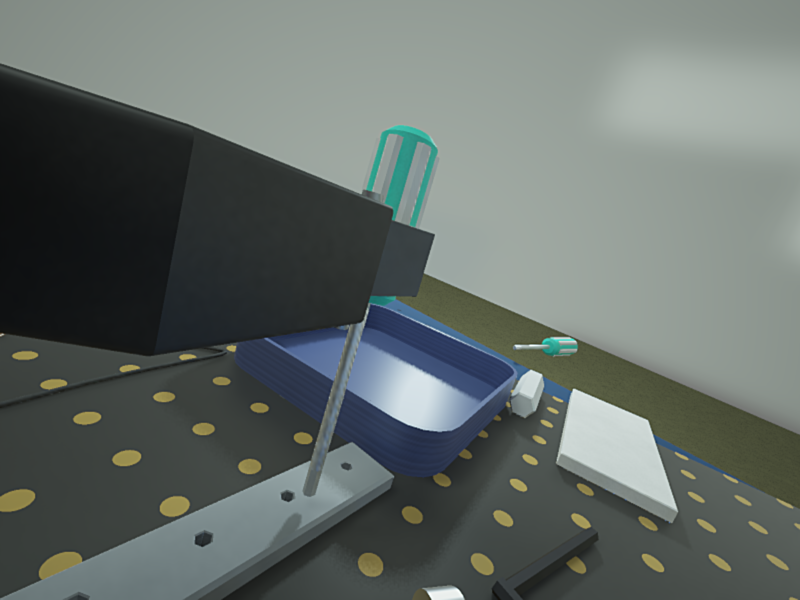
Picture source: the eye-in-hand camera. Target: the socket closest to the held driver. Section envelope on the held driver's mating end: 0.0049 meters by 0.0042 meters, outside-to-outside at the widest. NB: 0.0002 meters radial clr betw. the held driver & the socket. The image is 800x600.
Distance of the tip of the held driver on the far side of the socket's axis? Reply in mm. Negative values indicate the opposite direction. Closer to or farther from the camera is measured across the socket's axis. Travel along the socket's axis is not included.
-1.4

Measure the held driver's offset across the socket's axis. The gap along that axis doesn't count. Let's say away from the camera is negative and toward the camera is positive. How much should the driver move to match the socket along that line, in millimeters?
-1.4 mm

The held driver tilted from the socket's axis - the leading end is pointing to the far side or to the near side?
near side

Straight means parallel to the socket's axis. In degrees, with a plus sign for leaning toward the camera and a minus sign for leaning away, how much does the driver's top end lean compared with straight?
-10°

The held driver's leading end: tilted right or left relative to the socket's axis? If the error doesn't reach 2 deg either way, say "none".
none

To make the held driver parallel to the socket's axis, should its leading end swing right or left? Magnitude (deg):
right, 1 deg

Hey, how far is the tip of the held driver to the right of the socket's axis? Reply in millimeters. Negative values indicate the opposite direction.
7.0

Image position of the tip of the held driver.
(308, 493)

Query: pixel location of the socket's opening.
(287, 495)

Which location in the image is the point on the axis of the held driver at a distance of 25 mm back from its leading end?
(327, 428)

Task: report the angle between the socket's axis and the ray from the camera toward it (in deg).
48 deg

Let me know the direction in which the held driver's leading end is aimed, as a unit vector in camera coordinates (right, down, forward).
[-0.28, 0.96, 0.04]

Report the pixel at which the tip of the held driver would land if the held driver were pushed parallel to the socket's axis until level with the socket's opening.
(306, 502)
